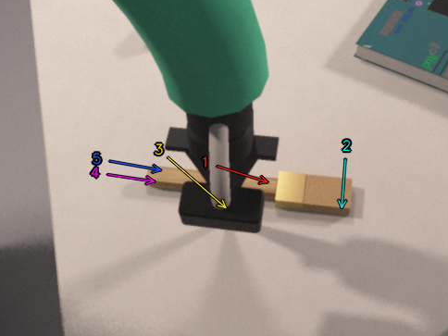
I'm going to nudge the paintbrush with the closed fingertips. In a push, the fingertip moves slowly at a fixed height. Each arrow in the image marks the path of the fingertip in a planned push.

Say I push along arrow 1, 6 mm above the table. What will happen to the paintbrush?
It slides along with almost no turn.
